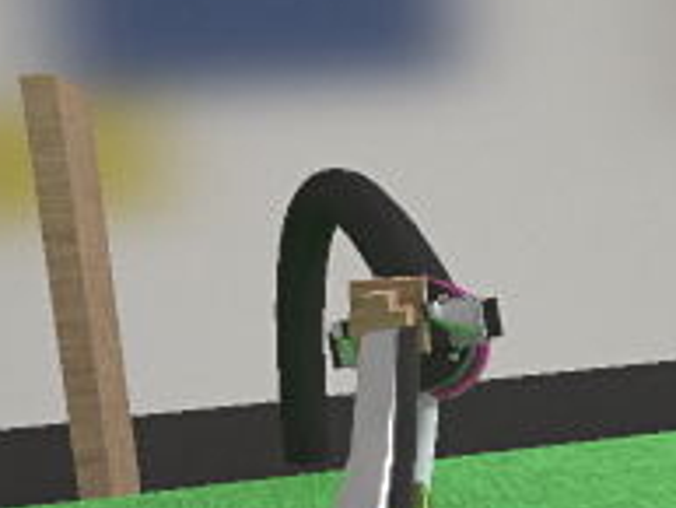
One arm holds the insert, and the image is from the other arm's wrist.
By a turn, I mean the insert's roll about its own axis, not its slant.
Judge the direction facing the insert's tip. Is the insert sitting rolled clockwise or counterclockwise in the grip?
clockwise
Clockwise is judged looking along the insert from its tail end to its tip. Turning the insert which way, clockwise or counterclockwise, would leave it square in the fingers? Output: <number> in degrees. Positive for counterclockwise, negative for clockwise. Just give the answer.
-8
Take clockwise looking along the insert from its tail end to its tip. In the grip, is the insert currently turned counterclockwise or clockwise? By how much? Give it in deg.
counterclockwise, 8 deg
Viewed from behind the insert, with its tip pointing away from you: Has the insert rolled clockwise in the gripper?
no
